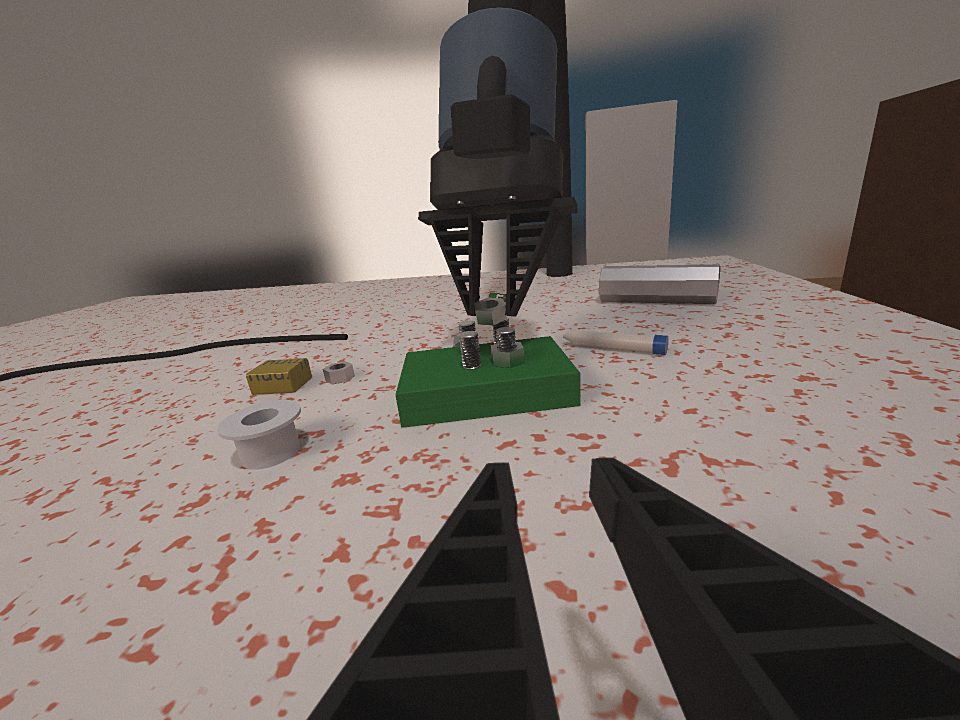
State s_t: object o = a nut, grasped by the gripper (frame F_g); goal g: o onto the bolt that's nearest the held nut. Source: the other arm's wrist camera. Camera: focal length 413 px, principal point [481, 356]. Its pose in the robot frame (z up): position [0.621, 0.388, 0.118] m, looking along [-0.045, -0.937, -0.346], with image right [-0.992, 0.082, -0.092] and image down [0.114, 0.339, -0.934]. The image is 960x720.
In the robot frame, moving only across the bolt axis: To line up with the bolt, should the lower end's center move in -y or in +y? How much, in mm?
Unclear from this view: somewhere between 8.0 mm -y and 2.0 mm +y. I'd look again from closer, or from another side.
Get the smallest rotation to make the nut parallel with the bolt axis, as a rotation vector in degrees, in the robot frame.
[11, -4, 0]
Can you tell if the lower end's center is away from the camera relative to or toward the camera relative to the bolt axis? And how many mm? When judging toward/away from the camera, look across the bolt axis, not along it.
Can't tell exactly from this view: somewhere between 10.0 mm toward and 1.0 mm away. A closer look or another angle would help.
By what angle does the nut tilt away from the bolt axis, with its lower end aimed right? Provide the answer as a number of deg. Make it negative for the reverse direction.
3
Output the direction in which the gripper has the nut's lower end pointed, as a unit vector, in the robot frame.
[-0.07, -0.19, -0.98]
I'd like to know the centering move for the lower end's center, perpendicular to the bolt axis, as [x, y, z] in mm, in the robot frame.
[-6.3, -4.4, 0.0]
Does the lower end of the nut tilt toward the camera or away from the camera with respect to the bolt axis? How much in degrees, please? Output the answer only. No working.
away, 11°
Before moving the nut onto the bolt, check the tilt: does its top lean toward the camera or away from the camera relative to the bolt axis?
toward
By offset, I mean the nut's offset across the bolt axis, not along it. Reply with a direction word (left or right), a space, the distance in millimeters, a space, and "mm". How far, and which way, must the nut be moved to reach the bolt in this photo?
right 5.9 mm
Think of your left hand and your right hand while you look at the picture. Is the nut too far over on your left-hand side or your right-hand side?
It's too far over on the left-hand side.
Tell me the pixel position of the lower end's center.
[491, 318]
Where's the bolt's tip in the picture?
[500, 318]
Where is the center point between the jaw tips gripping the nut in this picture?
[491, 315]
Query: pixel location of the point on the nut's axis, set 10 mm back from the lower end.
[489, 304]
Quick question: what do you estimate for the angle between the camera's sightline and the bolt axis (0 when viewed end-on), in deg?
75°
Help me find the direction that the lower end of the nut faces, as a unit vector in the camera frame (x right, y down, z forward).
[0.14, 0.84, 0.52]
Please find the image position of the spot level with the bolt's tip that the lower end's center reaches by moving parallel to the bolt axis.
[491, 321]
